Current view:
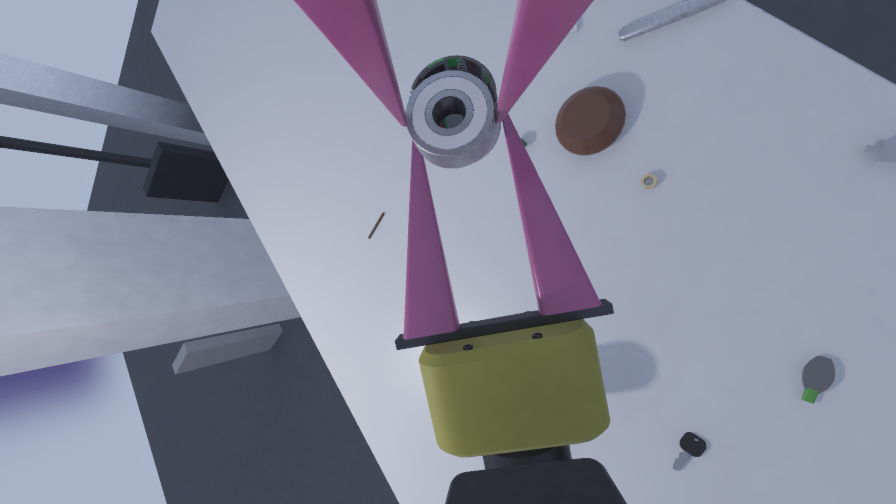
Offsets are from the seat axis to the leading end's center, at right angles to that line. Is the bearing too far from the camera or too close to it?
Too close to the camera, by 16.6 mm.
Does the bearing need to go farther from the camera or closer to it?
Farther from the camera, by 16.6 mm.
